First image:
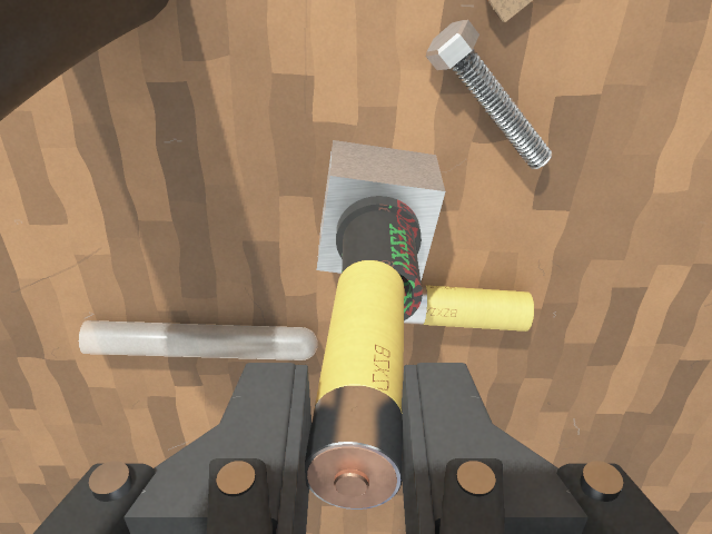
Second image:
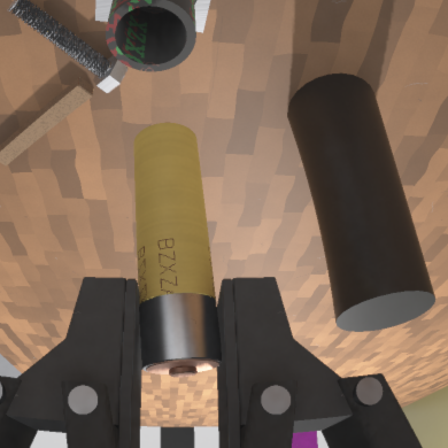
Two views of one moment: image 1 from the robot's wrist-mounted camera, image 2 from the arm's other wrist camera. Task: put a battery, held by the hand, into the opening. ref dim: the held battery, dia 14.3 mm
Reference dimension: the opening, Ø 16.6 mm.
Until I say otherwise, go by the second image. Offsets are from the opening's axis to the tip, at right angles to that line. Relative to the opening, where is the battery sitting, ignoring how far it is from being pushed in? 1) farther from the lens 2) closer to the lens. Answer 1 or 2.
1

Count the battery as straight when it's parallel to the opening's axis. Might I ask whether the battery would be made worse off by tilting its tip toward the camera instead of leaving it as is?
Yes

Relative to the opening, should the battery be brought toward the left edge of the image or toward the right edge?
It should be brought toward the left edge.

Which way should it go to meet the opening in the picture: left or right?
Left

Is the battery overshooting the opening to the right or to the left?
right

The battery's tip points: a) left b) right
a

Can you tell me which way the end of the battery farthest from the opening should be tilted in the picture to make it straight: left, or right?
Left
